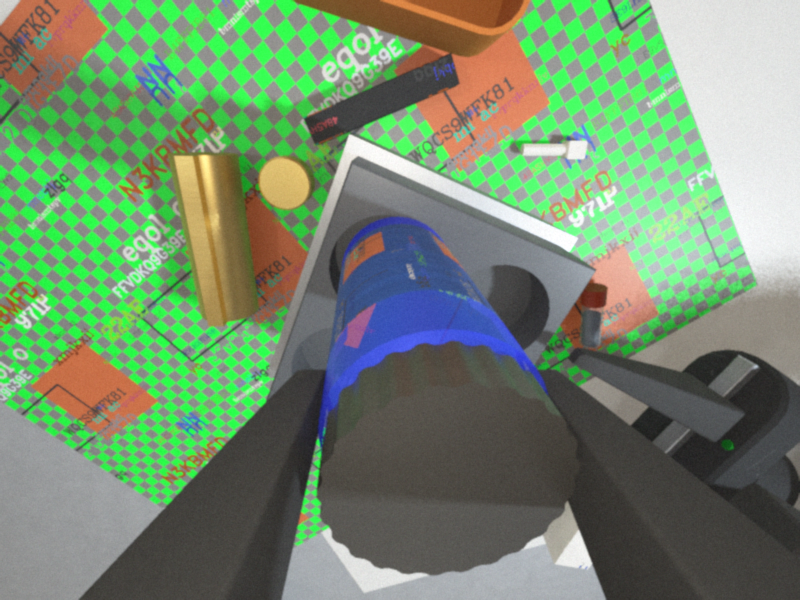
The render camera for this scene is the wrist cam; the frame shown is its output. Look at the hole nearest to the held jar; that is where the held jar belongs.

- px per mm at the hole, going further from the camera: 2.2
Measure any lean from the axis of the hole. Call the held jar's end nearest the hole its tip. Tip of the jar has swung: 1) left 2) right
1
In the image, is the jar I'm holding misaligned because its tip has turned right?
No
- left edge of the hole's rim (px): [329, 272]
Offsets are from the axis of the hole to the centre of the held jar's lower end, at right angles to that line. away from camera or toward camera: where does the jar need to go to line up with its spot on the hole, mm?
away from camera, 1.2 mm
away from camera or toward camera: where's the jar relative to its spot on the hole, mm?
toward camera, 1.2 mm
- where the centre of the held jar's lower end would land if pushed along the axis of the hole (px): [396, 268]
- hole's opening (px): [385, 271]
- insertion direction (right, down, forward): [-0.03, -0.40, 0.92]
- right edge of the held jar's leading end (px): [444, 266]
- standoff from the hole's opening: 1.4 mm
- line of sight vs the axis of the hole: 19°
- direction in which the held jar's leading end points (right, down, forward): [-0.09, -0.40, 0.91]
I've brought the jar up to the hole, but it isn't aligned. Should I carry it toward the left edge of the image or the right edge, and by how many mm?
The left edge, 4.7 mm
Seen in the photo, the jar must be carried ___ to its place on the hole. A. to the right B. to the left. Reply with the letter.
B
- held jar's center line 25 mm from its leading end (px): [401, 291]
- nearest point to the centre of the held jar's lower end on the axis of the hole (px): [385, 272]
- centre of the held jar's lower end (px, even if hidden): [396, 269]
